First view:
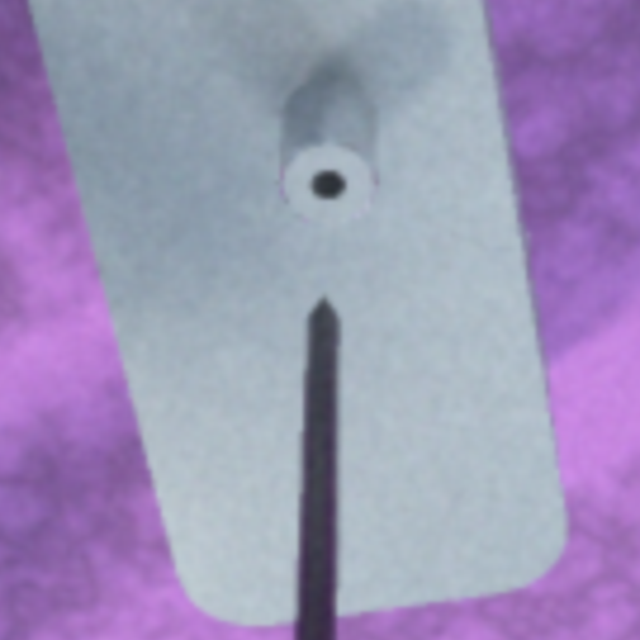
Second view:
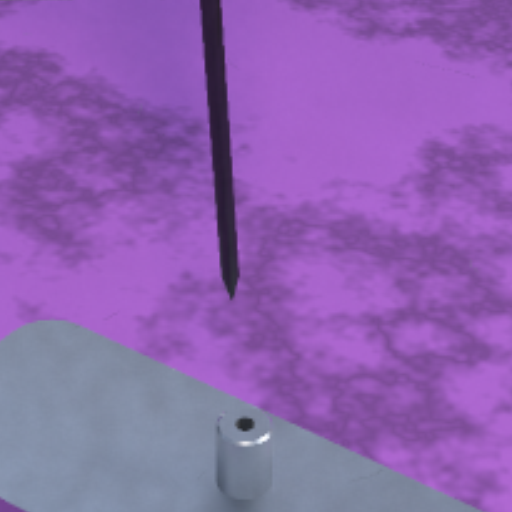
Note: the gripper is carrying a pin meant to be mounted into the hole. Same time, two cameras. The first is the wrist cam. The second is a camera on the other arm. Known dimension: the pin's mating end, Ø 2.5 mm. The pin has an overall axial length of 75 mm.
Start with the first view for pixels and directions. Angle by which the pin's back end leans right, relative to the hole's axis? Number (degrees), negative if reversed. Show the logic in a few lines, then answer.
Tip at (323, 298)
30 mm back along its center line: (318, 523)
If it were straight, that would be at (317, 558)
The difference has a component of 0.2 px right
At about 15.73 px/mm, that's 0.2 / 15.73 = 0.0 mm
Its back end leans asin(0.0 / 30) = 0° that way
Final answer: 0
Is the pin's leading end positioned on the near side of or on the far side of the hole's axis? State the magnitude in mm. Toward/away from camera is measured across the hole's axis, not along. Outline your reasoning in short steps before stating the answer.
The first view: tip at (323, 298), hole at (328, 184)
The second view: tip at (231, 298), hole at (244, 424)
Let g be the gap along the axis, d the offset away from the first view's camera, and s the offset to the right in the first view
s ≈ -0.1 mm
In the first view it looks 8.5 mm out along the axis: 0.51 g + 0.86 d = 8.5
In the second view it looks 17.0 mm out along the axis: 0.75 g - 0.47 d + 0.47 s = 17.0
Solving: g = 21.1 mm, d = -2.6 mm
Final answer: near side, 2.6 mm
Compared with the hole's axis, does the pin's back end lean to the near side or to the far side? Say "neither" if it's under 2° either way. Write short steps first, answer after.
Tip at (323, 298)
30 mm back along its center line: (318, 523)
If it were straight, that would be at (317, 558)
The difference has a component of 34.2 px to the near side
At about 12.52 px/mm, that's 34.2 / 12.52 = 2.7 mm
Its back end leans asin(2.7 / 30) = 5° that way, so its tip points to the far side
Final answer: near side
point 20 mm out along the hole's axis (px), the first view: (325, 318)
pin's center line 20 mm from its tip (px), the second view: (222, 165)
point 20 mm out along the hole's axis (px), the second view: (246, 314)
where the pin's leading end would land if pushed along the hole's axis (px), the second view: (231, 415)
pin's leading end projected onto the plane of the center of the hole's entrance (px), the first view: (327, 157)
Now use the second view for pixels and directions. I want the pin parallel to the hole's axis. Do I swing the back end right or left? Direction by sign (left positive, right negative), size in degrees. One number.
-4
